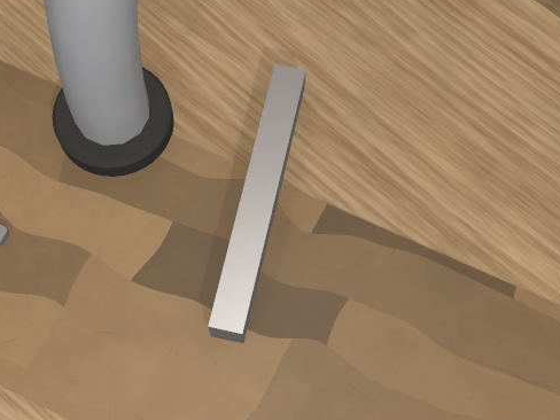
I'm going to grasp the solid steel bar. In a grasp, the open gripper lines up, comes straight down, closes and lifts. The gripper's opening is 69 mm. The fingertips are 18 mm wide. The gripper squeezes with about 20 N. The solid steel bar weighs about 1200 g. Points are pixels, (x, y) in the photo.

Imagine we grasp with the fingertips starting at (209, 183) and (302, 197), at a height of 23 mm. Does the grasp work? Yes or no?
Yes
